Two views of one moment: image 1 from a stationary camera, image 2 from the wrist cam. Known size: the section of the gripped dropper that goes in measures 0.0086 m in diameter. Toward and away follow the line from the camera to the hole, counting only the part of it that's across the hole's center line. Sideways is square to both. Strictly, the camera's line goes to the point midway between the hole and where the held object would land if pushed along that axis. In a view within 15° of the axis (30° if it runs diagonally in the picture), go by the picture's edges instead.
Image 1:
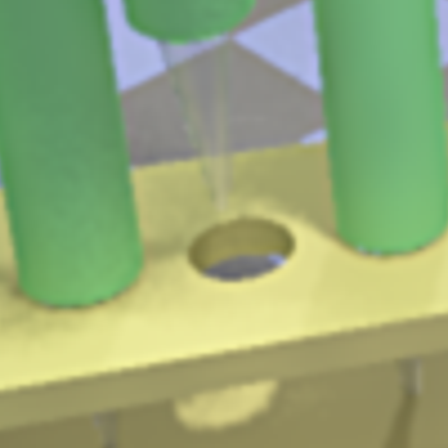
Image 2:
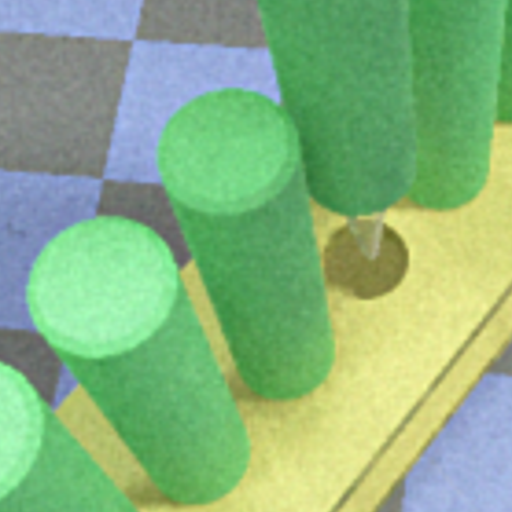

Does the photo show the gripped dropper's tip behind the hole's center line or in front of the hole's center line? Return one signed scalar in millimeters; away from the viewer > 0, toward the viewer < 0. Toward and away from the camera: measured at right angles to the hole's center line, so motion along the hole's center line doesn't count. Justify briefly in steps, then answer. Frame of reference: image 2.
Image 2: tip at (370, 253), hole at (365, 259)
Image 1: tip at (221, 205), hole at (241, 249)
Let g be the gap along the axis, d the offset away from image 2's camera, and s the offset to the right in image 2
s ≈ 0.8 mm
In image 2 it looks 0.7 mm out along the axis: 0.39 g + 0.92 d = 0.7
In image 1 it looks 5.4 mm out along the axis: 0.79 g + 0.42 d - 0.44 s = 5.4
Solving: g = 8.9 mm, d = -3.0 mm
Final answer: -3.0
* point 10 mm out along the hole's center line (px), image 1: (233, 182)
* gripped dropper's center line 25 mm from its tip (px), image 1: (193, 28)
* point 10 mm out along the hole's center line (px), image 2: (362, 230)
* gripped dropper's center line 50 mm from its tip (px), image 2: (343, 67)
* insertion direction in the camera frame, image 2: [0.06, 0.45, 0.89]
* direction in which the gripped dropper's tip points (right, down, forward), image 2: [0.08, 0.45, 0.89]
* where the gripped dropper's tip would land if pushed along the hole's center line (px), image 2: (373, 277)
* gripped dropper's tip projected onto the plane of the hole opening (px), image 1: (229, 264)

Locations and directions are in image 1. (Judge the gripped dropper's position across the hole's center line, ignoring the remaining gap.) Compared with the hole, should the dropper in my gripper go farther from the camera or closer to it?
It should go farther from the camera.
